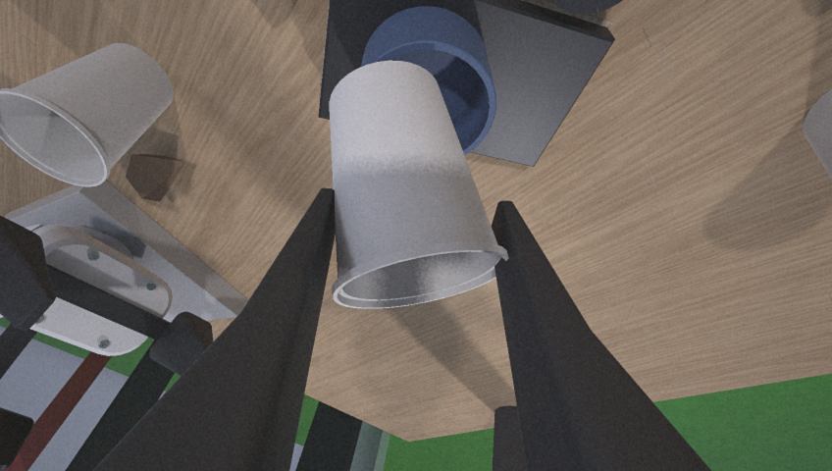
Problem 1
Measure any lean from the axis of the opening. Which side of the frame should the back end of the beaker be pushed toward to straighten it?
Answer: Left
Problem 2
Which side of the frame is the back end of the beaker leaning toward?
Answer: Right
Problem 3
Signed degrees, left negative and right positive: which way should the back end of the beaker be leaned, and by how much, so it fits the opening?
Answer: -13°
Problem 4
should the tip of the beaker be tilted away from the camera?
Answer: yes
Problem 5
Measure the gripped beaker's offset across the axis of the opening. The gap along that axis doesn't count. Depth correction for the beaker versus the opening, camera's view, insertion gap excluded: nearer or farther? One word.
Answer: farther
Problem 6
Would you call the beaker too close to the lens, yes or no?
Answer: Yes
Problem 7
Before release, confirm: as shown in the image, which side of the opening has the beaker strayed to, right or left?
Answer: Left
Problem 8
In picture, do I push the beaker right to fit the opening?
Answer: Yes
